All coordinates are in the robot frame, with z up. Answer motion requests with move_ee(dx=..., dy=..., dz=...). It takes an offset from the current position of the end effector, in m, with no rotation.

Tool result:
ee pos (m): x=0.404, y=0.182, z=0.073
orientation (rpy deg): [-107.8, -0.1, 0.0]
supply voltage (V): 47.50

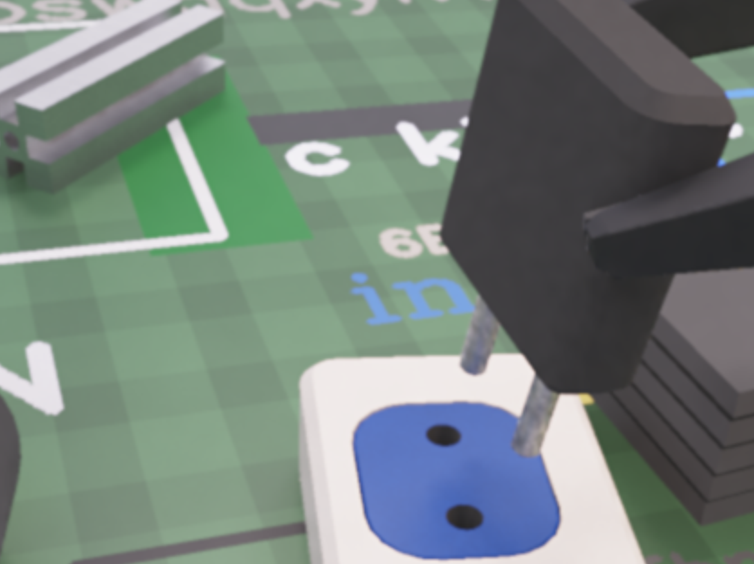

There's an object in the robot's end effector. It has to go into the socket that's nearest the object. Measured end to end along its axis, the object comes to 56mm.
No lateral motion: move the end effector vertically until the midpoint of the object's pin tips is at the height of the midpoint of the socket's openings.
move_ee(dx=0.000, dy=0.000, dz=-0.012)
